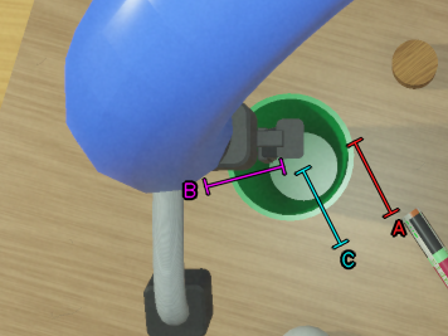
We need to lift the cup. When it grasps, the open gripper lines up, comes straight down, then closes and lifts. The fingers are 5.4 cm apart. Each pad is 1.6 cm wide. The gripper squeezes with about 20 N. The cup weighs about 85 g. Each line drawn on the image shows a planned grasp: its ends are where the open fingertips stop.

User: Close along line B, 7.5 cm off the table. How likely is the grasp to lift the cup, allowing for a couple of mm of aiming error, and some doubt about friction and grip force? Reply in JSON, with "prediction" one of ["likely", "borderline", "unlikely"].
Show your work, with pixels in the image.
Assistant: Open fingertips: (206, 186) and (282, 166)
Way in: clear.
The fingers overlap it by 3.9 cm from their tips.
Width at the pads: 0.8 cm
Once gripped, the pads press on it about 5° from head-on.
Weight: about 85 g
Center of mass: (297, 162), 3.7 cm horizontally from the middle of where it's gripped
The pads can hold that.
Answer: {"prediction": "likely"}
